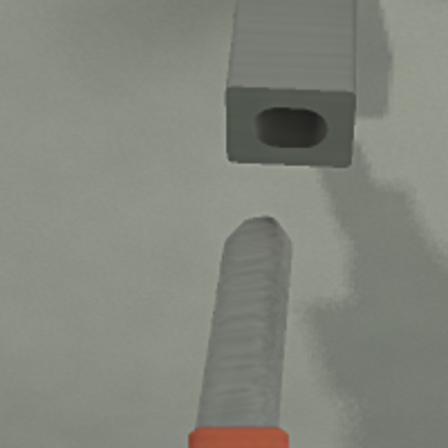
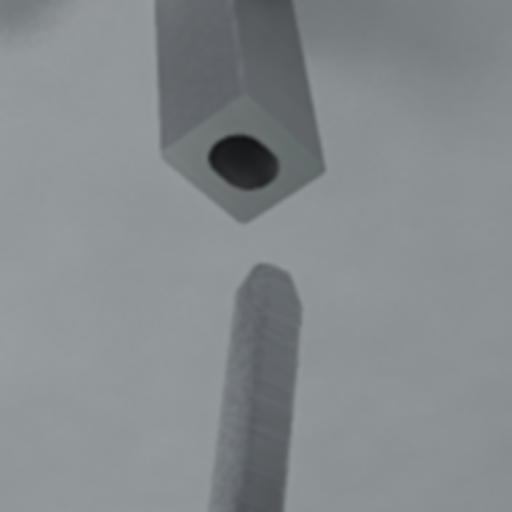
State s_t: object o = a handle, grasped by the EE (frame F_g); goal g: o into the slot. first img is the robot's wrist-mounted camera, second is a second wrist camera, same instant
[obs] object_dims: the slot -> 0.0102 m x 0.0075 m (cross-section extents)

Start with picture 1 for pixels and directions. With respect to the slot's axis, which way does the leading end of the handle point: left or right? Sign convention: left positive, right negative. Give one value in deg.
-1

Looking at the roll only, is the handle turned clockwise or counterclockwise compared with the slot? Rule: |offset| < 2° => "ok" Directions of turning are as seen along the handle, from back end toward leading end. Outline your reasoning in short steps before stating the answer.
Across its leading end, its midline runs from (240, 231) to (280, 225)
Matched to the slot, that would run from (239, 227) to (280, 229)
So it's rolled about 15° counterclockwise
So: counterclockwise

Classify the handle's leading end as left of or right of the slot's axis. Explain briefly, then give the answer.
Leading end at (260, 228), slot at (289, 128)
Gap along the axis ≈ 17.8 mm
Pushed straight in, it lands at (268, 127)
Its miss has a component of 21.5 px left
Scale that way ≈ 7.47 px/mm
Offset = 21.5 / 7.47 = 2.9 mm
So: left

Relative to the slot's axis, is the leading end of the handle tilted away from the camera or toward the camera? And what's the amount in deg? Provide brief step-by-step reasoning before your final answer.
If it were straight, the handle would be seen about 50° from end-on
It's seen about 36° from end-on
Its back end leans 50 - 36 = 14° toward the camera, so its leading end points away from the camera
So: away, 14°
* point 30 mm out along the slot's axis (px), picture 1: (278, 309)
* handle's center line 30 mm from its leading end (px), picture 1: (240, 399)
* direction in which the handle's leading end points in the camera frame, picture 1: [0.08, -0.50, 0.86]
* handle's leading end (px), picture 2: (271, 274)
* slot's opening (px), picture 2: (244, 162)
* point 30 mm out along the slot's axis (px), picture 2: (265, 341)
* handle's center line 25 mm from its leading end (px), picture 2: (251, 464)
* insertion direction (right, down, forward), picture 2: [-0.06, -0.71, 0.70]
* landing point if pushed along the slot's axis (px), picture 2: (258, 175)

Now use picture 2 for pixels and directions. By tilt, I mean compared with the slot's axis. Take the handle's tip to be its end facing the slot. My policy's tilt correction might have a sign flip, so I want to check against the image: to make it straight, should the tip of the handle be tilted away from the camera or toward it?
The tip should be tilted away from the camera.

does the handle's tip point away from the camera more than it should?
no

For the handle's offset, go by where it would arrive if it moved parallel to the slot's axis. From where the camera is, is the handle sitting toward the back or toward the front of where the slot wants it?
back

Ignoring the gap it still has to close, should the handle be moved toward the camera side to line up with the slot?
Yes
